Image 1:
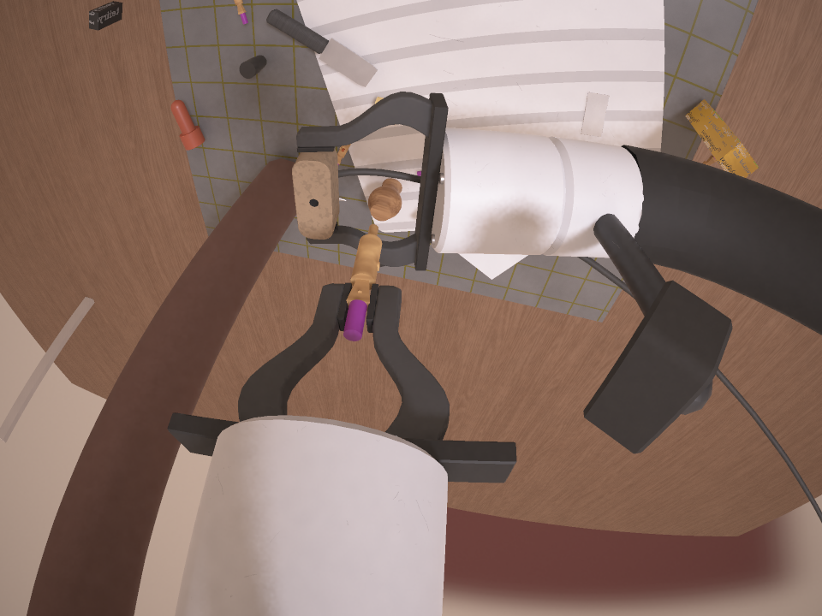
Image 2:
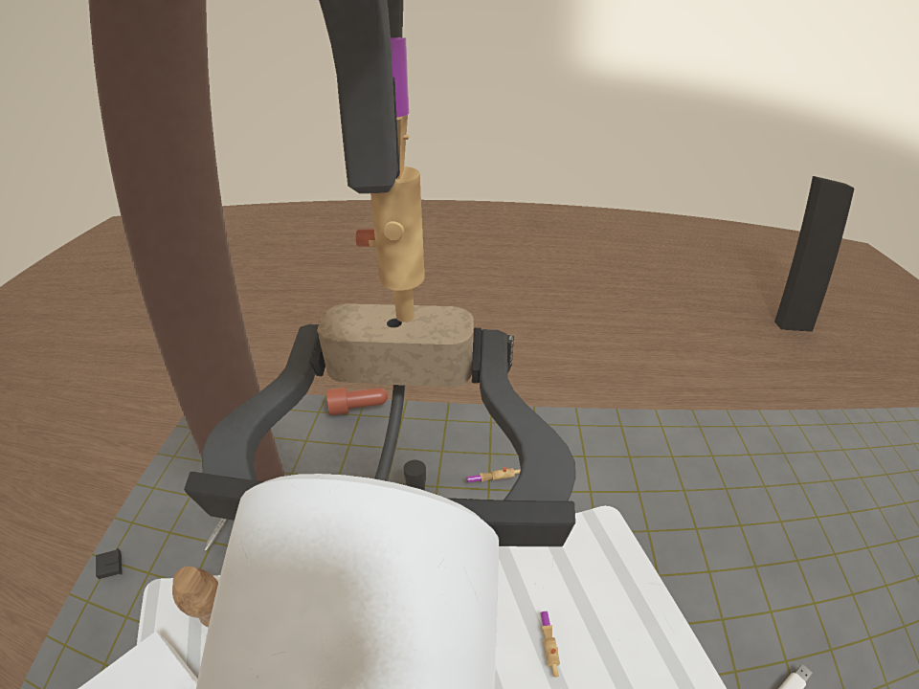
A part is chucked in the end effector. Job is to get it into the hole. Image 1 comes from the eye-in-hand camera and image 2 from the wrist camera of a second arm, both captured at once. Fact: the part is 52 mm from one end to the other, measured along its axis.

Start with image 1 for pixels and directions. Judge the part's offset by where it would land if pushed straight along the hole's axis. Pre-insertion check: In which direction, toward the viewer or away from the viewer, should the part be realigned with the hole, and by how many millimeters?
Away from the viewer, 17 mm
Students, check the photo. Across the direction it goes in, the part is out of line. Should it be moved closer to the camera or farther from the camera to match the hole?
Farther
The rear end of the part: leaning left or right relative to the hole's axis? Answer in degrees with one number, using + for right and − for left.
0
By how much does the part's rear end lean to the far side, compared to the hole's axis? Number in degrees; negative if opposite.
0
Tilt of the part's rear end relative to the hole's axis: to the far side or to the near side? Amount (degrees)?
0 degrees
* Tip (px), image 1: [373, 227]
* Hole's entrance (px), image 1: [313, 202]
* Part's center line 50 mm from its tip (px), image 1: [353, 330]
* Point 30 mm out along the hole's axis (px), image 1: [297, 247]
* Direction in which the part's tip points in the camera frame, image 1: [0.07, -0.75, 0.65]
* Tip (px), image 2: [405, 316]
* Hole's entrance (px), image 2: [394, 323]
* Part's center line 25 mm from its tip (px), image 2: [396, 199]
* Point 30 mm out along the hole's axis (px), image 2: [384, 225]
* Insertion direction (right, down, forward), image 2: [0.00, 0.77, 0.64]
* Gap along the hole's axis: 25 mm
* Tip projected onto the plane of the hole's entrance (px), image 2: [413, 404]
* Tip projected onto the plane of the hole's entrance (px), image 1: [381, 191]
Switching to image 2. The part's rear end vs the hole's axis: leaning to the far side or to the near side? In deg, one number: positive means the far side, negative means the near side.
0
